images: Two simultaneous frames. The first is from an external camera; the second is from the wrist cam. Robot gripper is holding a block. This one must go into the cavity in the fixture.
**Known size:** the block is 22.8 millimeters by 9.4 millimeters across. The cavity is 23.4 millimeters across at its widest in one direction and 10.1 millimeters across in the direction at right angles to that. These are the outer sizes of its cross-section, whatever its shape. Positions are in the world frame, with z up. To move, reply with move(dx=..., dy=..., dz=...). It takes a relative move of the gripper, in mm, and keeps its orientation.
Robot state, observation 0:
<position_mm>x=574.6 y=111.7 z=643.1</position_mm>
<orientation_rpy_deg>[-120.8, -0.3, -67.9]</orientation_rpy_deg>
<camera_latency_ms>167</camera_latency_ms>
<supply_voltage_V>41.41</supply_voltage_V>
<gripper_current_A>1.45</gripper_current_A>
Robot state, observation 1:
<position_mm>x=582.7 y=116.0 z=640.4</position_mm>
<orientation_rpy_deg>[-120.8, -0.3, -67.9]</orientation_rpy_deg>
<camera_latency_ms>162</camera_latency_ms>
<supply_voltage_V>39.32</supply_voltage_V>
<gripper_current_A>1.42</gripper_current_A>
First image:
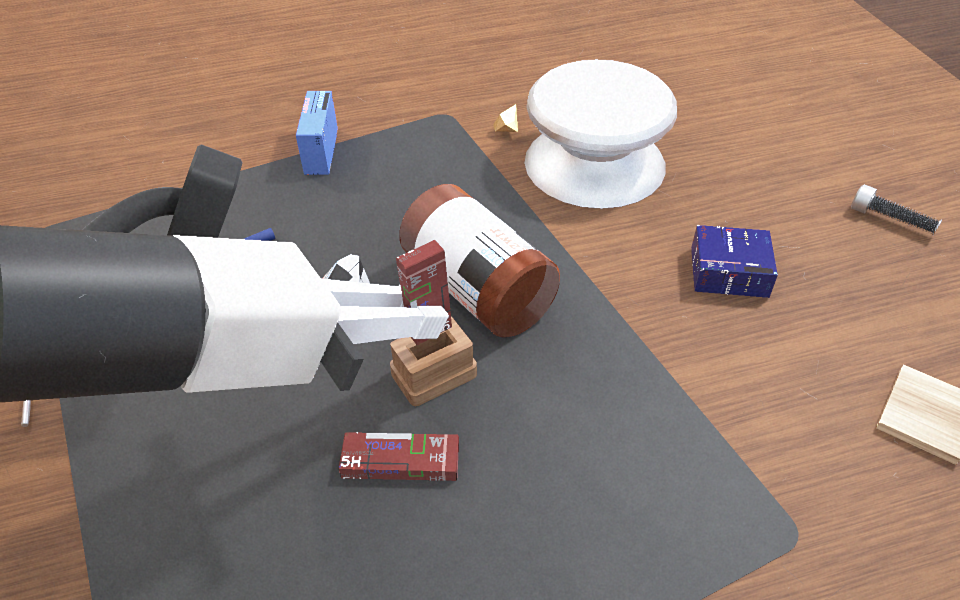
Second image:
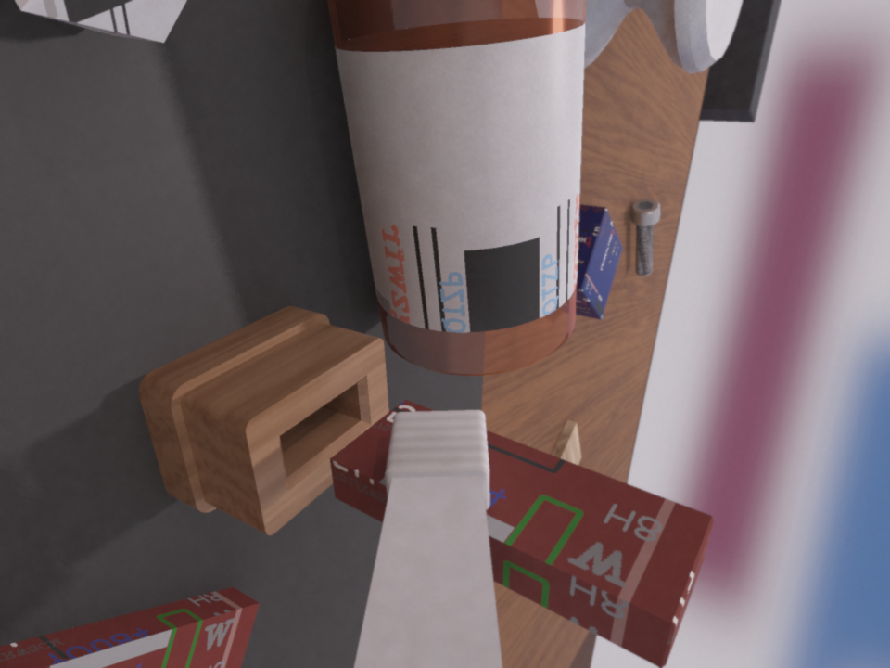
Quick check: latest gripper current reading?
1.42 A

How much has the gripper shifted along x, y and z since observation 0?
x=8.1 y=4.3 z=-2.7

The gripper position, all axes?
x=582.7 y=116.0 z=640.4

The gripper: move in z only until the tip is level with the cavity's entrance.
move(dx=0.0, dy=0.0, dz=-10.8)

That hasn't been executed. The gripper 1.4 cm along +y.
move(dx=0.0, dy=14.0, dz=0.0)
